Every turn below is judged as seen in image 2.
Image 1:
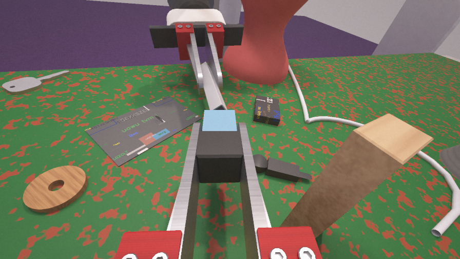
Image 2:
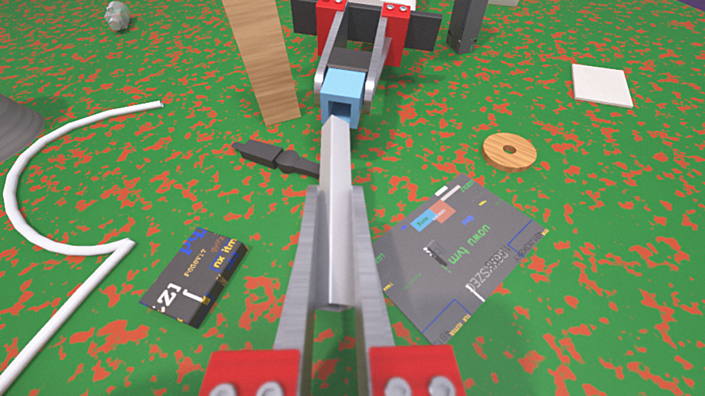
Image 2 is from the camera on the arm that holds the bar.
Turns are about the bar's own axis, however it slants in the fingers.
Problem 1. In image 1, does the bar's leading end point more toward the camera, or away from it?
toward

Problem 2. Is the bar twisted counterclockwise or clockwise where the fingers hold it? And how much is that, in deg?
clockwise, 32°
